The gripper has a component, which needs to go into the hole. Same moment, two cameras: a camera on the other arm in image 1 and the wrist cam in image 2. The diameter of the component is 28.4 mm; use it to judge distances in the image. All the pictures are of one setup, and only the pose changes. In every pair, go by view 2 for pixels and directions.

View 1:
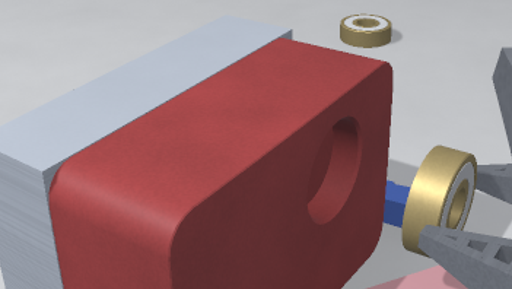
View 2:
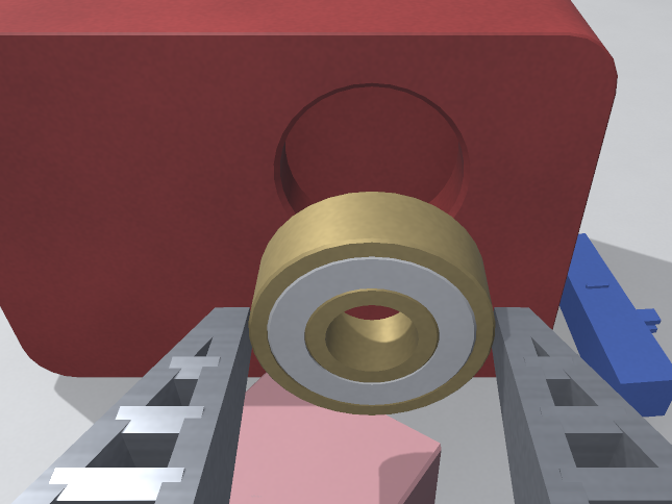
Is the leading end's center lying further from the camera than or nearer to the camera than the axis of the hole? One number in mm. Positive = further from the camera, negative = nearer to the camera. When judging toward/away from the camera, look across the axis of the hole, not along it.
0.0
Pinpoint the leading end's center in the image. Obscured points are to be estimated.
(371, 288)
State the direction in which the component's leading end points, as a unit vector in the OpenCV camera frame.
[0.00, -0.68, 0.74]

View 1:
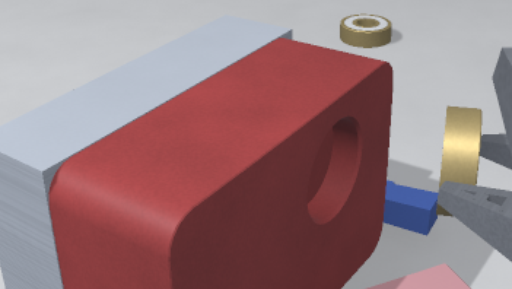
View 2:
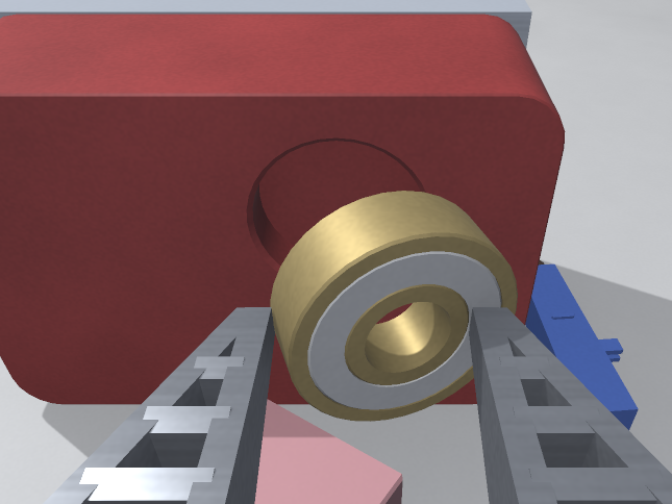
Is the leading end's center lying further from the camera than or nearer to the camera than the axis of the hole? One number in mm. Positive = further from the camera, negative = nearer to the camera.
-8.5
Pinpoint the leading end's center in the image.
(381, 291)
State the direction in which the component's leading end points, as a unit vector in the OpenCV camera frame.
[-0.33, -0.62, 0.71]
